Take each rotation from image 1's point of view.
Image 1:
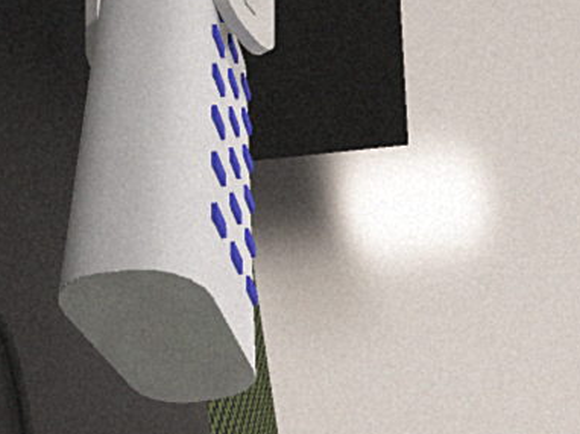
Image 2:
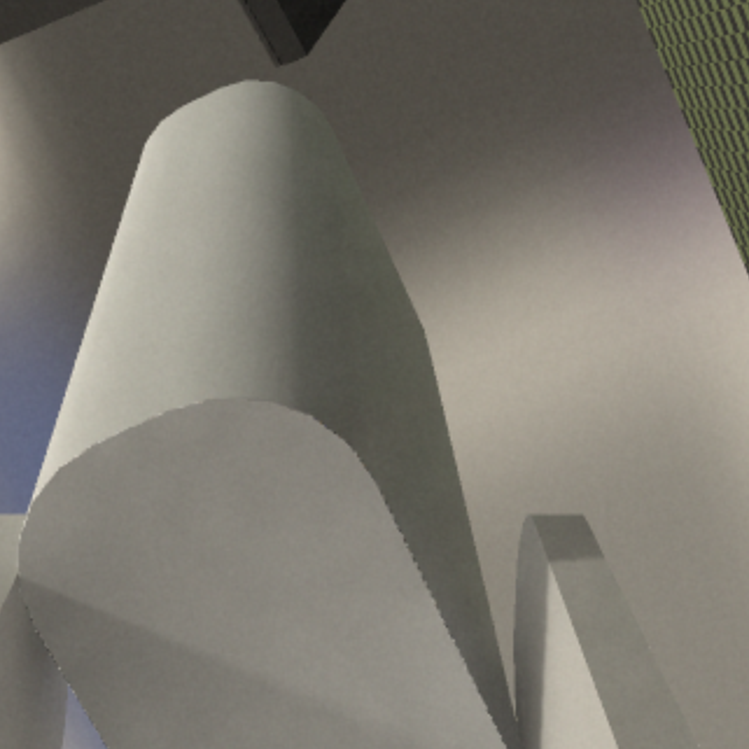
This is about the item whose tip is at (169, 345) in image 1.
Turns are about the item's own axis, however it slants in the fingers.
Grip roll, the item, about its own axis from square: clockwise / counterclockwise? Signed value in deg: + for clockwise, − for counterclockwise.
25
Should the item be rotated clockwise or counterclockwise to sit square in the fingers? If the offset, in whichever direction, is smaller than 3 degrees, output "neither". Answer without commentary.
counterclockwise
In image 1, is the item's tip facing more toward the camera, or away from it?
toward
